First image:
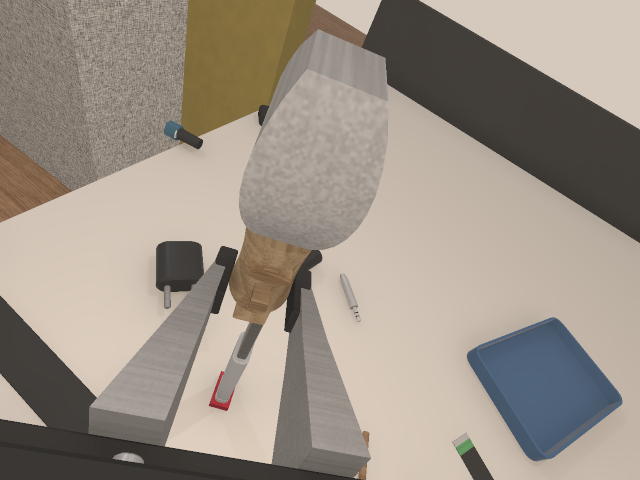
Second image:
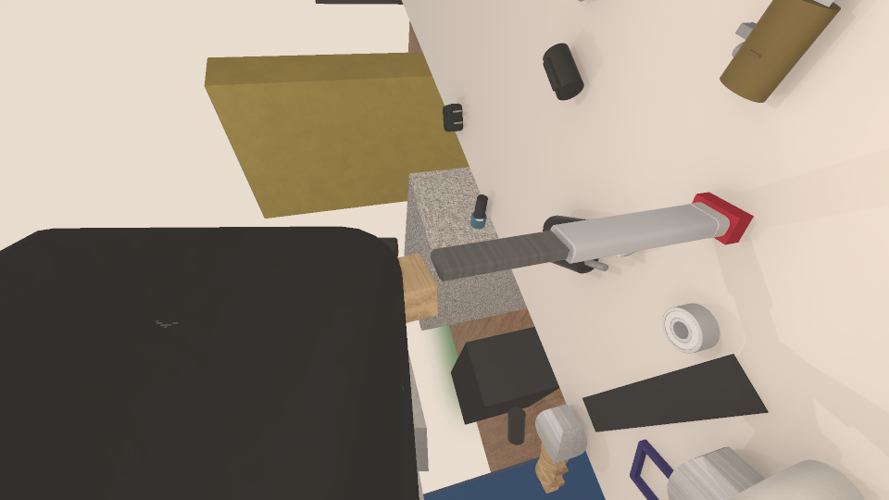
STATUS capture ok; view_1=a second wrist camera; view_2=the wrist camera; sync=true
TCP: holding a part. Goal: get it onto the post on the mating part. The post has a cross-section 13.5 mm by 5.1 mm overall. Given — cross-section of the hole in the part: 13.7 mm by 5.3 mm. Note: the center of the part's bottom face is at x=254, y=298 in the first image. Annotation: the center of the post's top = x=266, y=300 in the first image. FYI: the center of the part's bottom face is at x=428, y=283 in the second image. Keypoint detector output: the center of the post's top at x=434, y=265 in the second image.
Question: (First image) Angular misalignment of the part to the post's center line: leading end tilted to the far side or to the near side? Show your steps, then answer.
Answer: If it were straight, the part would be seen about 32° from end-on
It's seen about 29° from end-on
Its back end leans 32 - 29 = 3° to the near side, so its leading end points to the far side
So: far side

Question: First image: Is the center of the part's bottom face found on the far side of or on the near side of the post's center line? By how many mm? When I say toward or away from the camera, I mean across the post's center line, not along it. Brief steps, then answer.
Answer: The first image: leading end at x=254, y=298, post at x=266, y=300
The second image: leading end at x=428, y=283, post at x=434, y=265
Let g be the gap along the axis, d the offset away from the first image's camera, and s the offset to the right in the first image
s ≈ -5.1 mm
In the first image it looks -1.0 mm out along the axis: 0.53 g + 0.85 d + 0.03 s = -1.0
In the second image it looks 3.2 mm out along the axis: 0.98 g + 0.15 d - 0.15 s = 3.2
Solving: g = 2.9 mm, d = -2.8 mm
So: 2.8 mm to the near side

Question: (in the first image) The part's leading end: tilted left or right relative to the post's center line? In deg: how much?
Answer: 0°

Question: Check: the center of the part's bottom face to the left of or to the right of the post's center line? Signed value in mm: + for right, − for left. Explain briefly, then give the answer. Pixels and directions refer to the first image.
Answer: Leading end at x=254, y=298, post at x=266, y=300
Gap along the axis ≈ 2.9 mm
Pushed straight on, it lands at x=252, y=301
Its miss has a component of 12.4 px left
Scale that way ≈ 2.45 px/mm
Offset = 12.4 / 2.45 = 5.1 mm
So: -5.1

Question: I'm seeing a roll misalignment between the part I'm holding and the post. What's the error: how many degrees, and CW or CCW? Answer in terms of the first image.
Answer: 4° CCW

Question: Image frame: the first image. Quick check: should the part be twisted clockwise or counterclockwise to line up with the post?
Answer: clockwise
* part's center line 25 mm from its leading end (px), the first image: x=267, y=264
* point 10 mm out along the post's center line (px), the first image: x=272, y=288
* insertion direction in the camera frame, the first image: [-0.34, 0.62, 0.71]
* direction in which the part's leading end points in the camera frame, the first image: [-0.33, 0.59, 0.74]
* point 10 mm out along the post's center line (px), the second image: x=406, y=270
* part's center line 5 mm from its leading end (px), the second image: x=414, y=286
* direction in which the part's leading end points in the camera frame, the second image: [0.94, -0.18, 0.27]
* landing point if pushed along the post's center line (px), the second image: x=436, y=281
